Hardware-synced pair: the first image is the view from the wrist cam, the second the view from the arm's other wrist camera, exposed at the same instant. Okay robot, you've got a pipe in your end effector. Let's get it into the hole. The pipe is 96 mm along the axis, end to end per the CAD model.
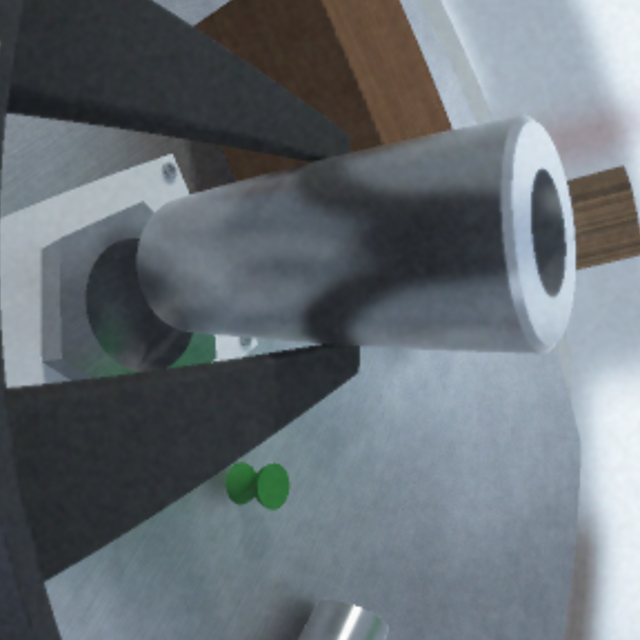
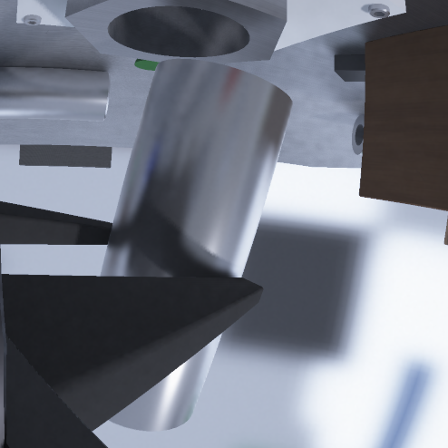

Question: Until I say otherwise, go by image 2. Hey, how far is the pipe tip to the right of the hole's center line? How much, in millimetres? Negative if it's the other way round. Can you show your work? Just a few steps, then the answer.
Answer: Tip at (224, 86), hole at (178, 35)
Gap along the axis ≈ 13.6 mm
Pushed straight in, it lands at (226, 41)
Its miss has a component of 48.5 px to the right
Scale that way ≈ 3.64 px/mm
Offset = 48.5 / 3.64 = 13.3 mm
So: 13.3
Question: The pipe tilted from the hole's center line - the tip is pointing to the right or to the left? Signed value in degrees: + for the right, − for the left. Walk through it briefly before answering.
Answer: Tip at (224, 86)
50 mm back along its center line: (174, 258)
If it were straight, that would be at (210, 265)
The difference has a component of 36.1 px to the left
At about 3.57 px/mm, that's 36.1 / 3.57 = 10.1 mm
Its tail end leans asin(10.1 / 50) = 12° that way, so its tip points to the right
So: 12
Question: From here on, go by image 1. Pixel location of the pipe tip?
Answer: (196, 264)
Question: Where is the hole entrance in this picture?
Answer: (144, 304)
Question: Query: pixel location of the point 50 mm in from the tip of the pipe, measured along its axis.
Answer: (331, 252)
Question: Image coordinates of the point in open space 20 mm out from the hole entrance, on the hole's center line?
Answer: (188, 292)
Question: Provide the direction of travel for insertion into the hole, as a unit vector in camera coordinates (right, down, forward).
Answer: [-0.82, 0.22, 0.53]
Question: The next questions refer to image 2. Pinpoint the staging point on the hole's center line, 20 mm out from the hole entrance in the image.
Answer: (173, 103)
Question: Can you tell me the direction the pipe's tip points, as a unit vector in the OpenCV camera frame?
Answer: [0.27, -0.94, -0.22]
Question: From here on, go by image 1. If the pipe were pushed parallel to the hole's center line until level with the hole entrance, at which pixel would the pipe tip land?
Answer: (167, 273)
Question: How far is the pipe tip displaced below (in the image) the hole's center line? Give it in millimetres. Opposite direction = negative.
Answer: -6.8
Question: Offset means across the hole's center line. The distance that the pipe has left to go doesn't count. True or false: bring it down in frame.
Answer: True
